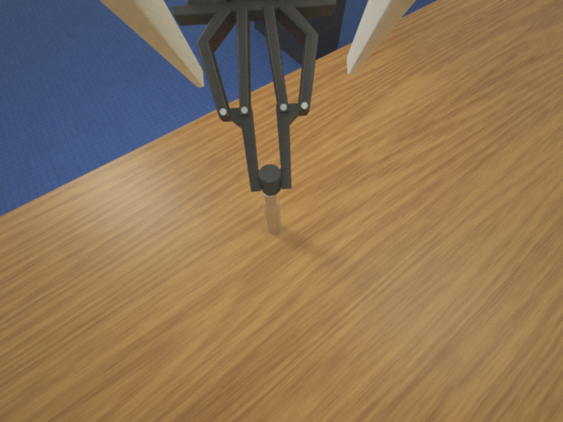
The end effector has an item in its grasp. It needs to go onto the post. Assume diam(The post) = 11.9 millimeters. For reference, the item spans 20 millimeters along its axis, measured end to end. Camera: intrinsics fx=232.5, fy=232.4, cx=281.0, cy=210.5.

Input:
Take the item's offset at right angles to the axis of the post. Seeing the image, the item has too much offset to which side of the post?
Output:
The right
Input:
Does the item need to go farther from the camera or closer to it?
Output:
Farther from the camera, by 2 mm.
